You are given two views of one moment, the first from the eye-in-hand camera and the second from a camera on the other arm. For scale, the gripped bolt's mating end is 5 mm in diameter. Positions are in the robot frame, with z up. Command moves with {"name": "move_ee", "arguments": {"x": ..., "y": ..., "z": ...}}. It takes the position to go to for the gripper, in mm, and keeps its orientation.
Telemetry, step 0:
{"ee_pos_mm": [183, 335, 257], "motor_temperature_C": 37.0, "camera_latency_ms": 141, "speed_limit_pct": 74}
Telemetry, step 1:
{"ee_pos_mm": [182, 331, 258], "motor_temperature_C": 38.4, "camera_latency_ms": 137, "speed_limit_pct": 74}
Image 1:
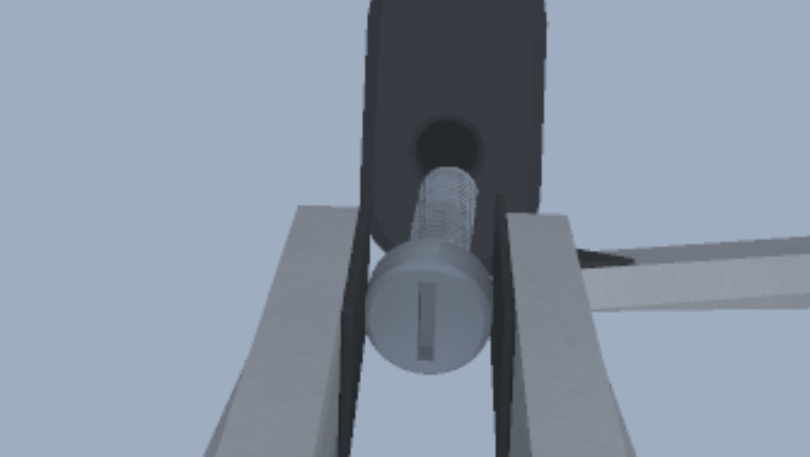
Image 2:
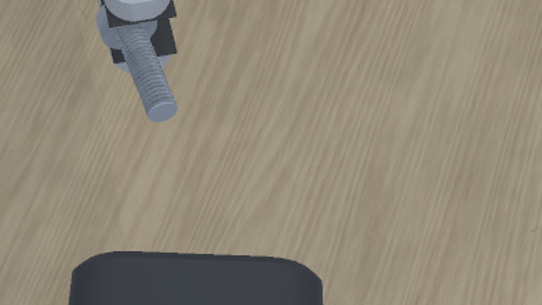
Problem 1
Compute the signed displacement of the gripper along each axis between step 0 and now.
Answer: [-1, -4, 1]
